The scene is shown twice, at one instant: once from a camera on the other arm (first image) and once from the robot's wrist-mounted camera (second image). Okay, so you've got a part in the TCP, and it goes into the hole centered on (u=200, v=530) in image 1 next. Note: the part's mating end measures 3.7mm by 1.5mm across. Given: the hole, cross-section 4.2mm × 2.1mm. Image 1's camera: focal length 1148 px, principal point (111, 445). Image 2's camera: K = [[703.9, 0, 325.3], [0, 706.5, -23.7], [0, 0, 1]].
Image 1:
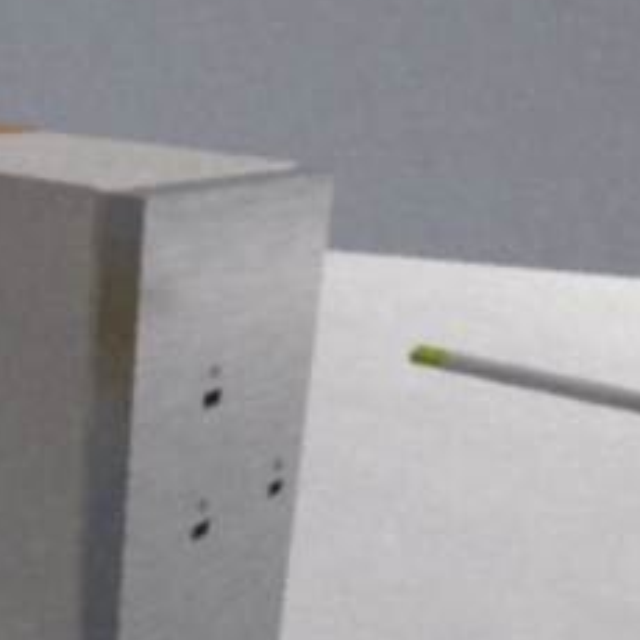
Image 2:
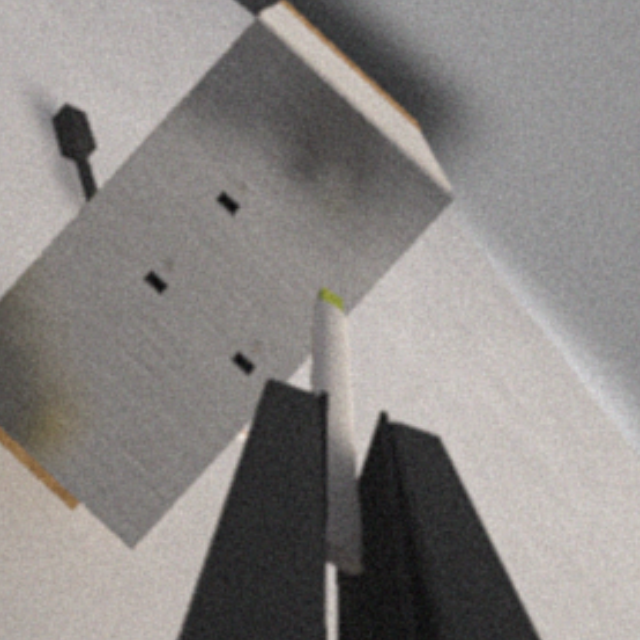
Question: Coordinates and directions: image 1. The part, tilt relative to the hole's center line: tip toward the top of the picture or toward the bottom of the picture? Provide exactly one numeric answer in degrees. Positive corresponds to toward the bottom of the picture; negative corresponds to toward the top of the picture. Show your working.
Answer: Tip at (413, 353)
20 mm back along its center line: (559, 384)
If it were straight, that would be at (558, 383)
The difference has a component of 0.3 px toward the bottom of the picture
At about 7.7 px/mm, that's 0.3 / 7.7 = 0.0 mm
Its back end leans asin(0.0 / 20) = 0° that way
Answer: 0
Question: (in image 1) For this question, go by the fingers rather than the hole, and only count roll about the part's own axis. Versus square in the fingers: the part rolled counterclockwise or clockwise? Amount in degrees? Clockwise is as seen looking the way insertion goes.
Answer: 15° clockwise
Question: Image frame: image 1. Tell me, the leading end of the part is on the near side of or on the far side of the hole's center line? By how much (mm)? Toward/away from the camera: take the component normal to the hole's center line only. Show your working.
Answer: Image 1: tip at (413, 353), hole at (200, 530)
Image 2: tip at (330, 296), hole at (155, 282)
Let g be the gap along the axis, d the offset away from image 1's camera, and s the offset downward in image 1
s ≈ -32.2 mm
In image 1 it looks 20.4 mm out along the axis: 0.89 g + 0.46 d + 0.05 s = 20.4
In image 2 it looks 24.8 mm across the axis (right is positive): 0.84 d - 0.55 s = 24.8
Solving: g = 20.4 mm, d = 8.4 mm
Answer: 8.4 mm to the far side
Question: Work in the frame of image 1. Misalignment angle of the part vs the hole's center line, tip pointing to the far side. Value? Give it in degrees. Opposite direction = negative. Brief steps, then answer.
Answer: If it were straight, the part would be seen about 70° from end-on
It's seen about 72° from end-on
Its back end leans 72 - 70 = 2° to the far side, so its tip points to the near side
Answer: -2
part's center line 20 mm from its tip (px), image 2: (331, 370)
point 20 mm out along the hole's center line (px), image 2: (123, 337)
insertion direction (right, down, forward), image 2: [0.01, 0.00, 1.00]
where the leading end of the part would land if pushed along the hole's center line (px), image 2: (330, 246)
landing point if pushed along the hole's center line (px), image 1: (284, 325)
